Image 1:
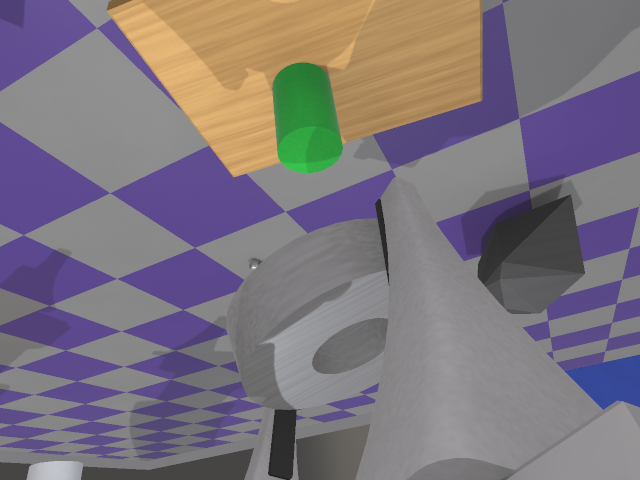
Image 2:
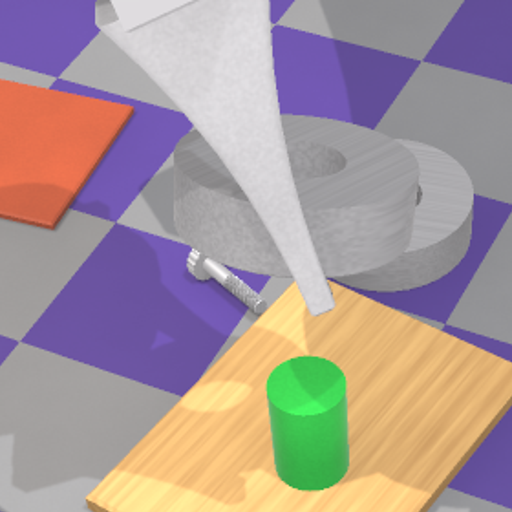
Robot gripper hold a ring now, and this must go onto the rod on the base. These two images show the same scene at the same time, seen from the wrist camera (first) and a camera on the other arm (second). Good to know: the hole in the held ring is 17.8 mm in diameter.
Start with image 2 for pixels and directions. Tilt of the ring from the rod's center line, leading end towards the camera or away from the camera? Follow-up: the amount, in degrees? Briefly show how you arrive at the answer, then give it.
If it were straight, the ring would be seen about 50° from end-on
It's seen about 67° from end-on
Its back end leans 67 - 50 = 17° away from the camera, so its leading end points towards the camera
Answer: 17° towards
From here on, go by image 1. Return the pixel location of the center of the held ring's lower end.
(330, 297)
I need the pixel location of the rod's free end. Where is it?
(310, 151)
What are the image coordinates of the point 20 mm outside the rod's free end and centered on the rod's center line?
(318, 213)
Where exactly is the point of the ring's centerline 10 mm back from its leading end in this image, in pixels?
(350, 336)
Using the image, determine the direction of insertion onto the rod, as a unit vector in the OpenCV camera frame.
[-0.11, -0.84, 0.54]
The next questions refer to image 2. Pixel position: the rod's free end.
(306, 385)
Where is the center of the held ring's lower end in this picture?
(293, 225)
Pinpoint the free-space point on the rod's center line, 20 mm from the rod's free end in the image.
(300, 314)
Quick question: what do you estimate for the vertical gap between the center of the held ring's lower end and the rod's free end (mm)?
41.8
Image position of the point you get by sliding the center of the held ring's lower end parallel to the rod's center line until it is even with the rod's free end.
(305, 384)
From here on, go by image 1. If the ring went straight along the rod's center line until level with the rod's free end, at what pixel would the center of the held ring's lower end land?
(310, 150)
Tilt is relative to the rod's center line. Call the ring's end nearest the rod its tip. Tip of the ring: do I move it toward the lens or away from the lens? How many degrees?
Toward the lens, 9°
